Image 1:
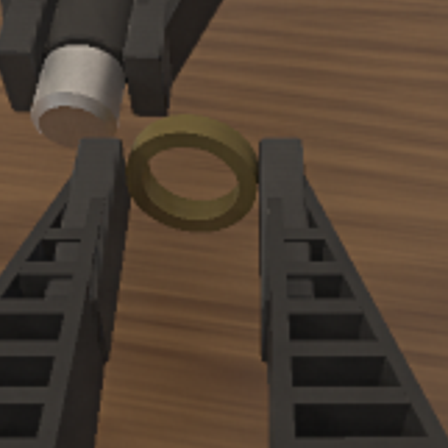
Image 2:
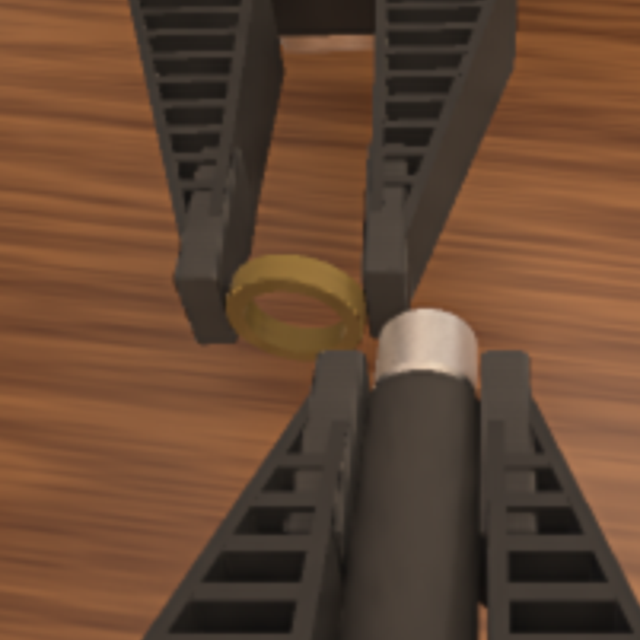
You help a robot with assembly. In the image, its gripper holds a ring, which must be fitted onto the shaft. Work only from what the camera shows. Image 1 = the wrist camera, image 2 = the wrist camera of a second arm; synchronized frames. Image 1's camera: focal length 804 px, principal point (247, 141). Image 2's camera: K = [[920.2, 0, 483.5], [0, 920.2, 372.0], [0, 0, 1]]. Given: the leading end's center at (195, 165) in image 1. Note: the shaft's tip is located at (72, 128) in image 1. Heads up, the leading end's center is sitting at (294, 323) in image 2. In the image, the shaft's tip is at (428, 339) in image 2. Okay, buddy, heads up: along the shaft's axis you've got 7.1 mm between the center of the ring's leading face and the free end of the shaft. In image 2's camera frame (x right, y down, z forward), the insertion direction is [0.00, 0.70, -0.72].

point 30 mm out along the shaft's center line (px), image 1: (43, 252)
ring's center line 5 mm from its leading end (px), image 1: (191, 181)
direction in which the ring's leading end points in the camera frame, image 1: [0.12, -0.63, 0.77]
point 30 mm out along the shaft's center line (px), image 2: (434, 243)
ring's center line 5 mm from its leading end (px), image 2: (299, 303)
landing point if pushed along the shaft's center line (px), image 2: (289, 348)
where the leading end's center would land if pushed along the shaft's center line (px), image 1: (198, 139)

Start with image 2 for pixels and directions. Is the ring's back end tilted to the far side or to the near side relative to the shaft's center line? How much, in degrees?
near side, 13°

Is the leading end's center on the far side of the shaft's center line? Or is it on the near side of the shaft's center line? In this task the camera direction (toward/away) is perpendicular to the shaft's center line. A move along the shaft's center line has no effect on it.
far side

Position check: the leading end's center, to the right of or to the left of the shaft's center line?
left
